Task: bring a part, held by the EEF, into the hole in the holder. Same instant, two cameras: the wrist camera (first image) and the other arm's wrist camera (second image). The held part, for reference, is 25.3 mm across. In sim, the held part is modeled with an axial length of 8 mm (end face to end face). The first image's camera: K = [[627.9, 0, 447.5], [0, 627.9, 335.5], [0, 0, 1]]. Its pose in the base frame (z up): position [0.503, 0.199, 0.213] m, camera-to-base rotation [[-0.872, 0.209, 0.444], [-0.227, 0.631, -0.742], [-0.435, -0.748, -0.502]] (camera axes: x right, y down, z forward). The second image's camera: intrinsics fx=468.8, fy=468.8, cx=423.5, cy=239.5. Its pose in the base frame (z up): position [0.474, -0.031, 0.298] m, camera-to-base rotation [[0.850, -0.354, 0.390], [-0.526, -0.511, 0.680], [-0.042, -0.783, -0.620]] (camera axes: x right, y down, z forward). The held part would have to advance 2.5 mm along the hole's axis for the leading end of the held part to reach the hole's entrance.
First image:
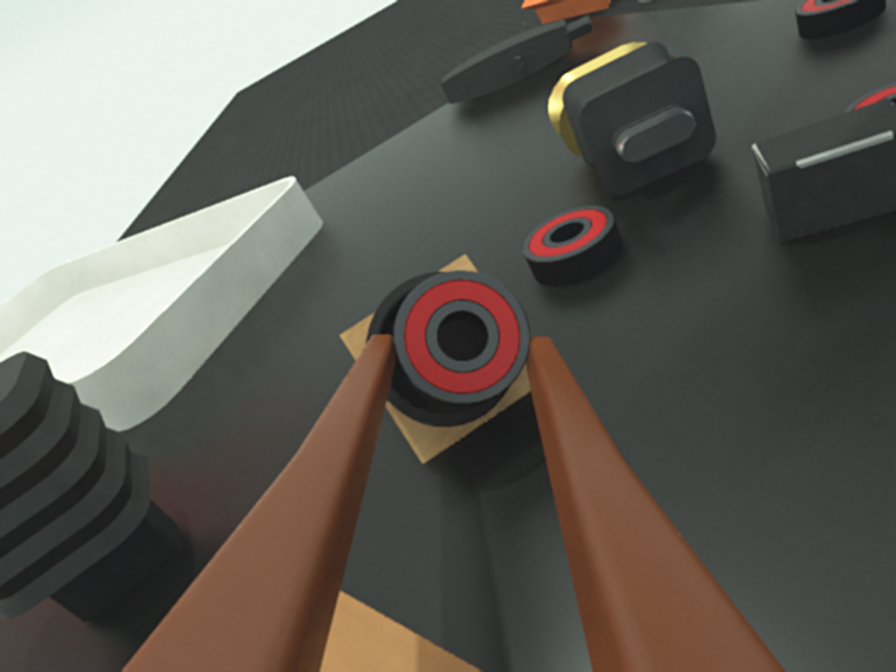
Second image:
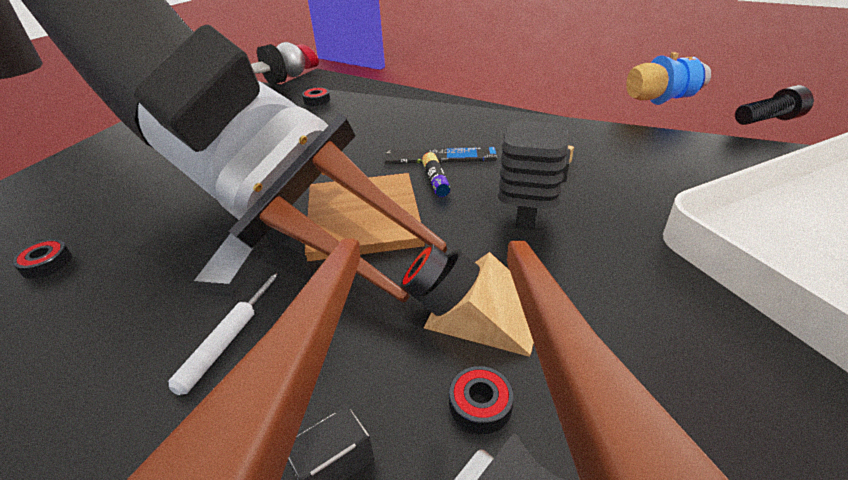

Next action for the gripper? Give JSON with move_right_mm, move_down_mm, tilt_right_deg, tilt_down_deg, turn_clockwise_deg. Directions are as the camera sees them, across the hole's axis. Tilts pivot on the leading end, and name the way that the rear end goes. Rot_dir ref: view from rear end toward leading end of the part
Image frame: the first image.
{"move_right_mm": -3.2, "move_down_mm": -0.1, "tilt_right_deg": -4, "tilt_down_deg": 0, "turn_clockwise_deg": 0}

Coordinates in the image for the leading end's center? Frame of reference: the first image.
(459, 344)

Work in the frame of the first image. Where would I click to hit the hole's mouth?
(443, 345)

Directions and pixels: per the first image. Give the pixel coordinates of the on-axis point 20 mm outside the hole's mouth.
(440, 324)

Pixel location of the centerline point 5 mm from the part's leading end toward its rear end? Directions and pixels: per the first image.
(461, 339)

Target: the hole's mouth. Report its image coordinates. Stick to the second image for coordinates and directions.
(438, 274)

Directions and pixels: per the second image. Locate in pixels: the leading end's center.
(430, 276)

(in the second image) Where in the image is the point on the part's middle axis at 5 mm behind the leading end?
(422, 269)

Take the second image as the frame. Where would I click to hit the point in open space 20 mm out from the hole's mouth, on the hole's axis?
(407, 246)

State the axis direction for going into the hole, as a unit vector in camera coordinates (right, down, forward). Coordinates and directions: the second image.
[0.74, 0.65, 0.17]

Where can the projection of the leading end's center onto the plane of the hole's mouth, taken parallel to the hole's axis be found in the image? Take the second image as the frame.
(434, 279)

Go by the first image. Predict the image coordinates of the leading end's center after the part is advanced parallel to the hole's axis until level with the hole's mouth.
(459, 346)

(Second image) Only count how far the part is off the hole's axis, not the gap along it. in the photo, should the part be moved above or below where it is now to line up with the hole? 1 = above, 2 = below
1

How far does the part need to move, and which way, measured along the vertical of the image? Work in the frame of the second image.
3.1 mm toward the top
